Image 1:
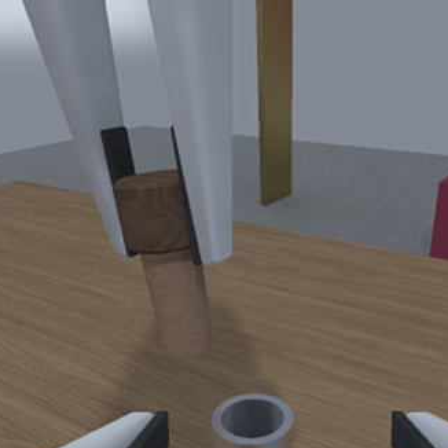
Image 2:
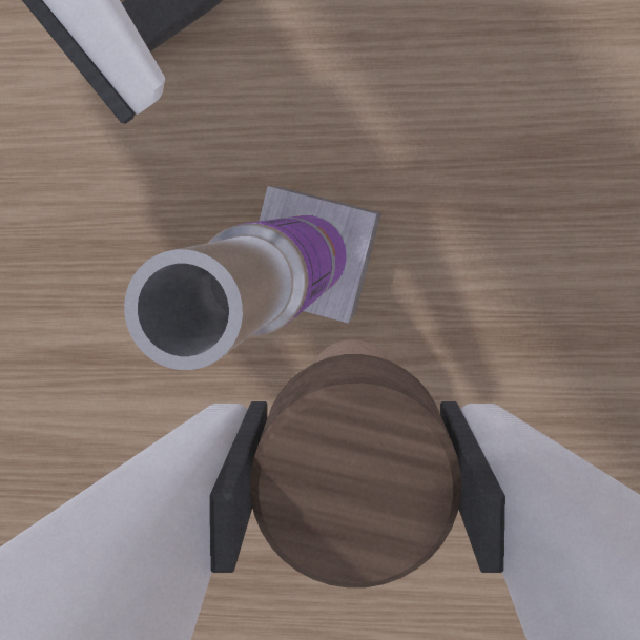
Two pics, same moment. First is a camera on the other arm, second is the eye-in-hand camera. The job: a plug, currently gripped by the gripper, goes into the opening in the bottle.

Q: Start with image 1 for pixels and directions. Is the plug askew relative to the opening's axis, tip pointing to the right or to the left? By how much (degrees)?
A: Right, 4°

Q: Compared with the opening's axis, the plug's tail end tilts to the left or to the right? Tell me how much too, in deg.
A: Left, 4°

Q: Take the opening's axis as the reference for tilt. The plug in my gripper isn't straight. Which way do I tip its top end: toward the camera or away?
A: Toward the camera.

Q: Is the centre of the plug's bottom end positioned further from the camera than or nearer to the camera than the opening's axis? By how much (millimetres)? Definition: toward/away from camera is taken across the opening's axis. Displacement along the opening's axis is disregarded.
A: Further, 26.8 mm

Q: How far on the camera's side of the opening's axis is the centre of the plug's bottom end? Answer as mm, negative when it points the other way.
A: -26.8
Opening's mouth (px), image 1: (252, 417)
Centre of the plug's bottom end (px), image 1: (187, 344)
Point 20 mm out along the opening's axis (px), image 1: (249, 348)
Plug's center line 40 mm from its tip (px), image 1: (161, 203)
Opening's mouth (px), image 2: (182, 310)
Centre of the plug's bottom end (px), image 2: (352, 383)
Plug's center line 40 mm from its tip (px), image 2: (355, 468)
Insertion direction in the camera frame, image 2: [0.11, -0.09, 0.99]
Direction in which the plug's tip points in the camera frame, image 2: [0.00, -0.10, 0.99]
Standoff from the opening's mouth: 7.0 mm
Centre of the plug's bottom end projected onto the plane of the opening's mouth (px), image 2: (356, 374)
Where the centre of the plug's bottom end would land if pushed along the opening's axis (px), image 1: (189, 365)

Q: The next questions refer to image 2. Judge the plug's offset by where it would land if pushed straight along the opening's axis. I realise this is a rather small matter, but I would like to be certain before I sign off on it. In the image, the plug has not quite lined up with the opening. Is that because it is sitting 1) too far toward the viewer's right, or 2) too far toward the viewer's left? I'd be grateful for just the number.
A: 1

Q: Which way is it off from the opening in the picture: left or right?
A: Right

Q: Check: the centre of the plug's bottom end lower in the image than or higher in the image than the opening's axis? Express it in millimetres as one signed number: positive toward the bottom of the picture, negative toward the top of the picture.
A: 10.2

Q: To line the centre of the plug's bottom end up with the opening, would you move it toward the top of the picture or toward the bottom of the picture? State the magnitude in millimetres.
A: Up, 10.2 mm

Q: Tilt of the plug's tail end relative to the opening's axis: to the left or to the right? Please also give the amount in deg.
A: Right, 6°
